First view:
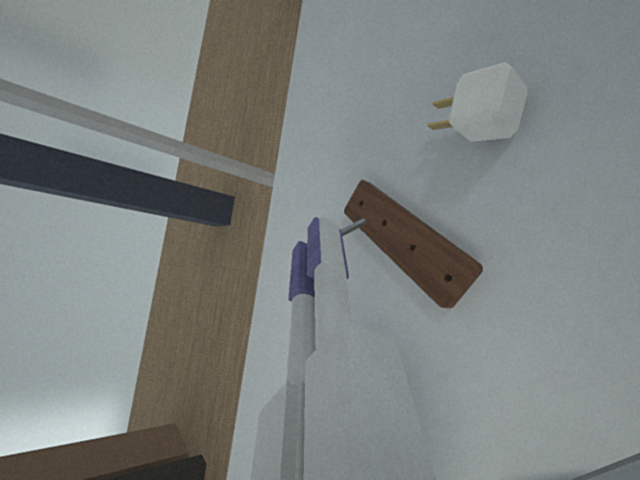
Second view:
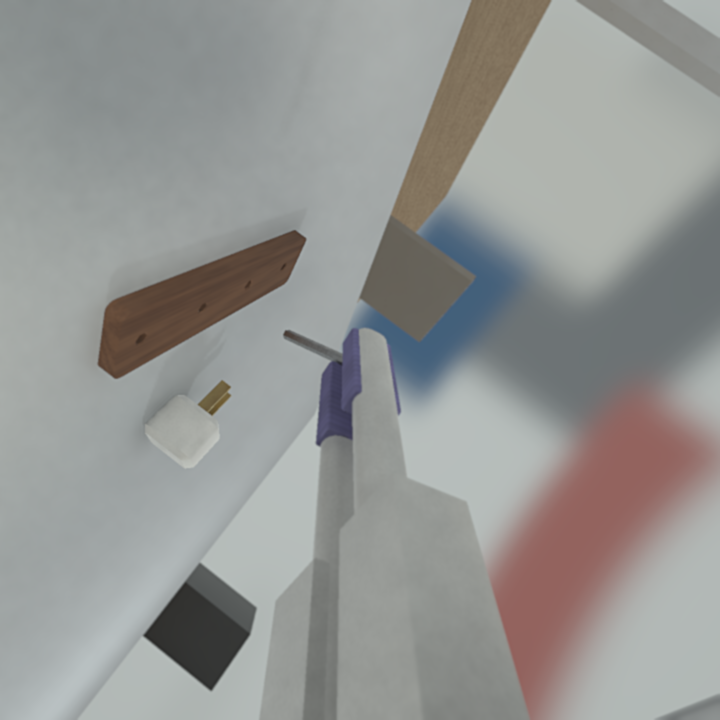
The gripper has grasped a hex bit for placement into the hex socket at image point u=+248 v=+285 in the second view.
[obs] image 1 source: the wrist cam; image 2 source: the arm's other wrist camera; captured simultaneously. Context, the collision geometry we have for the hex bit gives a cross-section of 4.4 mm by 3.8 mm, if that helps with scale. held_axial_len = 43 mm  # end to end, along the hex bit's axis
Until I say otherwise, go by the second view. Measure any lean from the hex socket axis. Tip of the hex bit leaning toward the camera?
No
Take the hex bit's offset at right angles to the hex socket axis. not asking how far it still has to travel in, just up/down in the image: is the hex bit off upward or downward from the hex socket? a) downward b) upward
a
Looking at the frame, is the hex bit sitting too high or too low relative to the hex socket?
Too low
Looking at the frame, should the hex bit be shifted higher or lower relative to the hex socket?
Higher
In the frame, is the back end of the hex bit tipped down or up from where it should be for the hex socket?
up
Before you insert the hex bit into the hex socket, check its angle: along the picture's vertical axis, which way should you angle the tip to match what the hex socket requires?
Up
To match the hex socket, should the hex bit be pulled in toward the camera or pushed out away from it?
Pushed out
